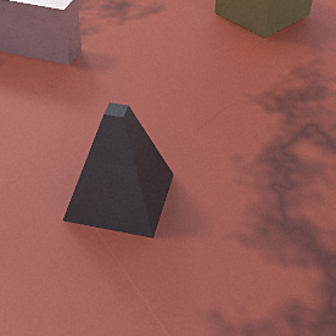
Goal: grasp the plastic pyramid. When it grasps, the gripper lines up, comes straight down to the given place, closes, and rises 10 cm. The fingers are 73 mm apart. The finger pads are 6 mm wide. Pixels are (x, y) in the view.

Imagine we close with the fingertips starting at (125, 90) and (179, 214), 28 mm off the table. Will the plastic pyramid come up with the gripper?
No
